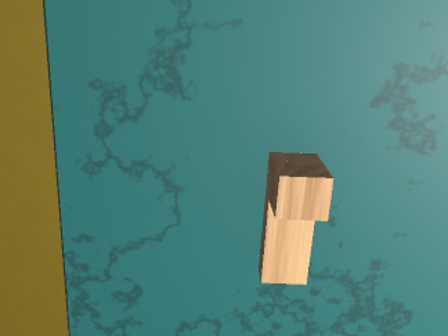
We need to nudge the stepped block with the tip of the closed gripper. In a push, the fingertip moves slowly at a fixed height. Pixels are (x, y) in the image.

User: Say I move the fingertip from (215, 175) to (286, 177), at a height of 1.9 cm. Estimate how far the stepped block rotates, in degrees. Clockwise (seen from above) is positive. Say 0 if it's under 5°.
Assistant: 18
